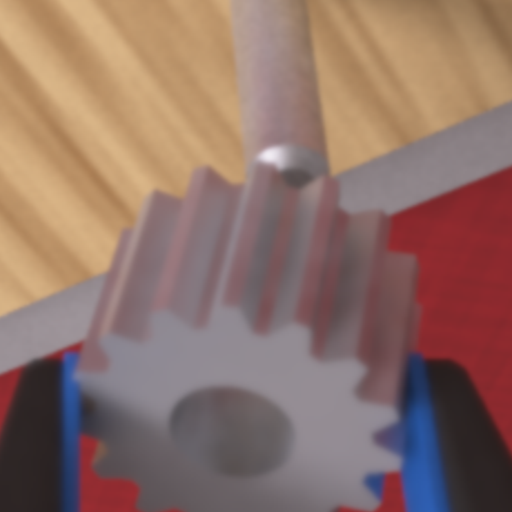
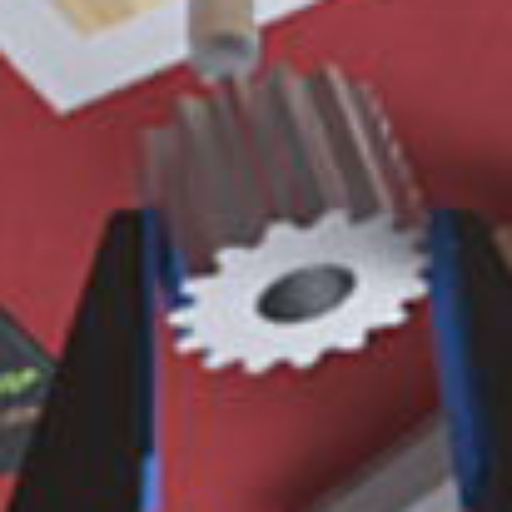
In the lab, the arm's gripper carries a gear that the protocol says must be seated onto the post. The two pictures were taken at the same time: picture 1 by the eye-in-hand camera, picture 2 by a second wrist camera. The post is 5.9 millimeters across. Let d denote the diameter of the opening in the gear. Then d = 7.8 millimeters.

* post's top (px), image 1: (289, 187)
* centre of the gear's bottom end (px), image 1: (266, 284)
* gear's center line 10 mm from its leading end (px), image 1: (242, 388)
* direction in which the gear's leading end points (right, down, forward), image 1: [0.22, -0.64, 0.74]
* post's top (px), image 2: (223, 68)
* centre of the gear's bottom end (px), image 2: (255, 150)
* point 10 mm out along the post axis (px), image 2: (227, 156)
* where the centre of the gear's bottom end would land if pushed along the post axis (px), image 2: (251, 68)
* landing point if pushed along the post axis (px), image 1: (257, 187)
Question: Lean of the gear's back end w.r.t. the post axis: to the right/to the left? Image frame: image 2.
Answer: right
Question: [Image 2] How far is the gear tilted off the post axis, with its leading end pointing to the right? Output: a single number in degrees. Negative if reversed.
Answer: -13
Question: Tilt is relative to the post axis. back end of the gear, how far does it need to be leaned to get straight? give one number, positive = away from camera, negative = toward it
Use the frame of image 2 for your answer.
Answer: -6°
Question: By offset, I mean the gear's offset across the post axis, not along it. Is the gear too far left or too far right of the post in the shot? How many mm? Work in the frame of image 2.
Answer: Right, 2 mm
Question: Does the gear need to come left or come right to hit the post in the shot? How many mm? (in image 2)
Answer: Left, 2 mm
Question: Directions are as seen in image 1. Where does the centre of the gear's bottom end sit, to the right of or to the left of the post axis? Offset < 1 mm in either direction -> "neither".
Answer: left
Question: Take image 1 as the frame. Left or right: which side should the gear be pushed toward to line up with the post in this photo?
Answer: right
